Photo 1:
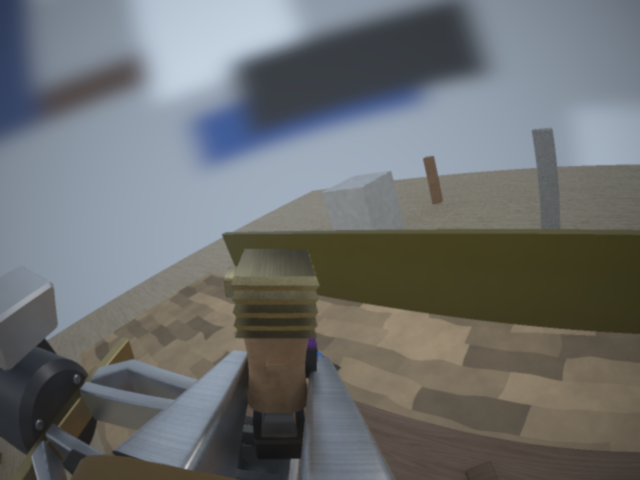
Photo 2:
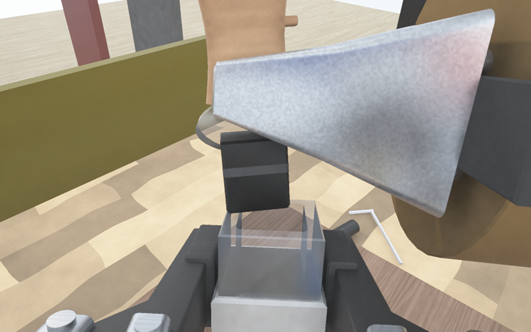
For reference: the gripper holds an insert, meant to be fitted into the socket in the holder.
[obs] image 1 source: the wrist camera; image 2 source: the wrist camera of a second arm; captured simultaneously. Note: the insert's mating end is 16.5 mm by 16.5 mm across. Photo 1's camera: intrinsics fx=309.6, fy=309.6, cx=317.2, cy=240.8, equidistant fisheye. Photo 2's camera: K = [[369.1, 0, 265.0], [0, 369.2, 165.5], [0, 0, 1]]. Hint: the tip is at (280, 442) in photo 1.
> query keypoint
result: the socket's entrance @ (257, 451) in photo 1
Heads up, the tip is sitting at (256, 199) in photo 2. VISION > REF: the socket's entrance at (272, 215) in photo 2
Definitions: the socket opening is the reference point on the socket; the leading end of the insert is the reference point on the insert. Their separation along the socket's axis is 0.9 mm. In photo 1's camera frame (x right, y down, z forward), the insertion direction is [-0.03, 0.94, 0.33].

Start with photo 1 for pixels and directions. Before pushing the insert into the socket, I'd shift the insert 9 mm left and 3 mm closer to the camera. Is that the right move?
No. Swing the insert's back end 5° closer to the camera, pivoting on its tip. Twist it 8° clockwise, as seen from its back end. Then make that move, and slide it straight in.

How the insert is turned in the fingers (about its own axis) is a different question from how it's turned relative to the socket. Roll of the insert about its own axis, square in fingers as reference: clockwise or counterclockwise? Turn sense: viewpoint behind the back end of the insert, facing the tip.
Counterclockwise
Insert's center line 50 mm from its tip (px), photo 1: (276, 327)
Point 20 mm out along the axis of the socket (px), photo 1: (251, 419)
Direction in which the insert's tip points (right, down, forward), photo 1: [-0.04, 0.97, 0.24]
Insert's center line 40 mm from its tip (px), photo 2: (245, 48)
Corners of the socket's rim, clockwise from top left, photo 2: (242, 201), (303, 203), (308, 232), (235, 228)
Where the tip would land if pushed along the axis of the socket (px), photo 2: (256, 203)
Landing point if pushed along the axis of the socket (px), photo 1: (280, 444)

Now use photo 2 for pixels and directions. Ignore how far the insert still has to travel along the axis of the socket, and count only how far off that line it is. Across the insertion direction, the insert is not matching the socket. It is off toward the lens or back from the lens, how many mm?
Back from the lens, 8 mm.

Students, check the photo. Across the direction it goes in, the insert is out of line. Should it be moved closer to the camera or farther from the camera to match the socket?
Closer
